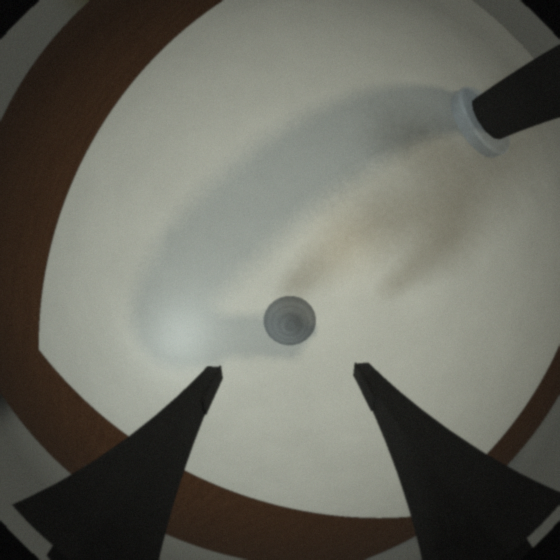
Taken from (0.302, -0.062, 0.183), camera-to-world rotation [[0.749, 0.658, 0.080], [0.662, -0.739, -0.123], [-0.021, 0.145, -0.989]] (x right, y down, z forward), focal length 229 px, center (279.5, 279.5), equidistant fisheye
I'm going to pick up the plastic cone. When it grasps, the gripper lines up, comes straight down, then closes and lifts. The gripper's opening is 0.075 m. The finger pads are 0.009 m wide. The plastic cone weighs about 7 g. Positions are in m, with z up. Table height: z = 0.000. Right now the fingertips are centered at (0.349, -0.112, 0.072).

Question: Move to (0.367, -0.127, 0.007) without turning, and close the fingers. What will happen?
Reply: The fingers miss it, and close on air.

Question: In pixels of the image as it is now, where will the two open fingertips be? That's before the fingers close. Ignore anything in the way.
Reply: (246, 356) and (334, 354)

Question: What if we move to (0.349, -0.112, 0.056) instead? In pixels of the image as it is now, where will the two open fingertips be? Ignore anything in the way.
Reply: (228, 359) and (347, 357)

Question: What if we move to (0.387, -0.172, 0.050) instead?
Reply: (224, 428) and (319, 429)

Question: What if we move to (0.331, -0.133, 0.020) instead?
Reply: (205, 340) and (299, 340)

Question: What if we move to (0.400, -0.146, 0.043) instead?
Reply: (258, 416) and (352, 411)

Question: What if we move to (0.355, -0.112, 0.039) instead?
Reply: (240, 353) and (346, 350)

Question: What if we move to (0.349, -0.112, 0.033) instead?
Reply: (235, 345) and (339, 342)

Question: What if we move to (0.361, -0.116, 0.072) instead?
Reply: (233, 387) and (360, 382)
